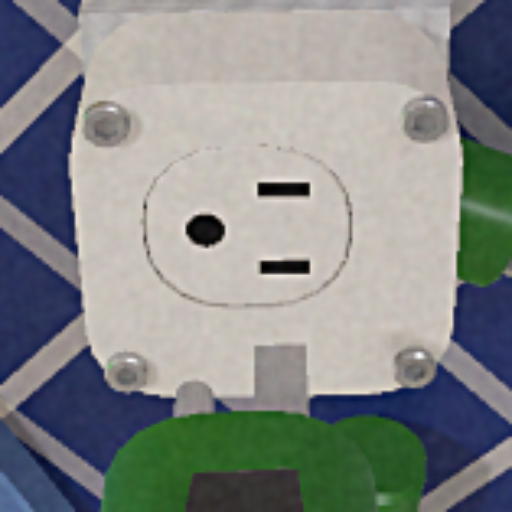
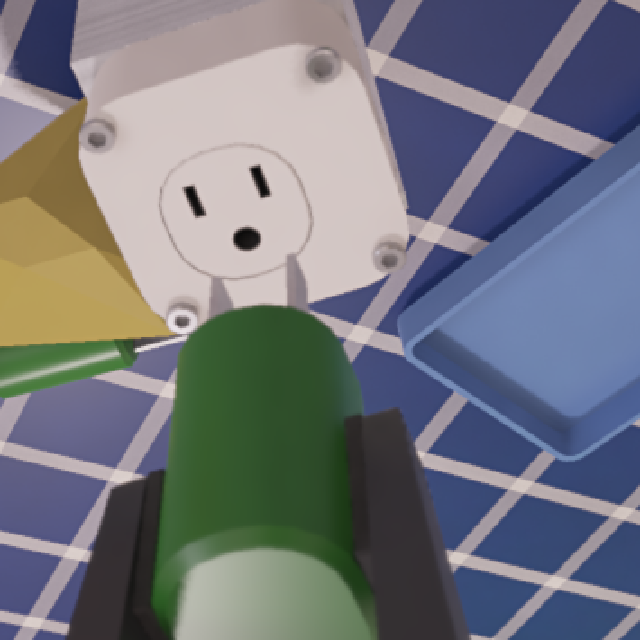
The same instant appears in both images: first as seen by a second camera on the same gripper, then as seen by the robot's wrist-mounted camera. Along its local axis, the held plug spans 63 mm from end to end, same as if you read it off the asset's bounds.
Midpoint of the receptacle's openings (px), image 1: [247, 229]
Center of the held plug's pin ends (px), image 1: [241, 391]
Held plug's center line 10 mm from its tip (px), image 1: [241, 441]
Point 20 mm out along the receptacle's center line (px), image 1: [246, 314]
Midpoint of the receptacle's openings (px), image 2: [236, 214]
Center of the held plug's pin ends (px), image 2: [270, 302]
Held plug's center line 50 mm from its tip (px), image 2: [270, 543]
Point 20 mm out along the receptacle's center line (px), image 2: [237, 277]
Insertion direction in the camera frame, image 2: [-0.04, -0.49, 0.87]
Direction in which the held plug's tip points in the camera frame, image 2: [-0.01, -0.50, 0.87]
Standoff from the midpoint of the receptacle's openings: 29 mm
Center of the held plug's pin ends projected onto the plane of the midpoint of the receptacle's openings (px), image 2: [264, 208]
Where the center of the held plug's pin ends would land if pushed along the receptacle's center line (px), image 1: [244, 261]
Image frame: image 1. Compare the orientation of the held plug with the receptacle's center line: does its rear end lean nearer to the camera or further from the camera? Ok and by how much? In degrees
Nearer, 2 deg
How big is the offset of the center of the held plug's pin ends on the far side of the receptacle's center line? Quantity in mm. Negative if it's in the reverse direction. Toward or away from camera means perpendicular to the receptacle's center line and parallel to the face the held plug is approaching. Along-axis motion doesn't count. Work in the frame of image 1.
5
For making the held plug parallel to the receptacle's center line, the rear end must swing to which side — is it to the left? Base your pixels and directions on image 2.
No
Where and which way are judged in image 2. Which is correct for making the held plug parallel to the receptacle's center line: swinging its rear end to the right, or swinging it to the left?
Right
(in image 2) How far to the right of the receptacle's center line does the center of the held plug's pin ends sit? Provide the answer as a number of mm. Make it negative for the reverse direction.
5
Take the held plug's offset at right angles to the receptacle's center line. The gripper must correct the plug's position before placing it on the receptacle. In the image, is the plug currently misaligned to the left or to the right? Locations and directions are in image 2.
To the right
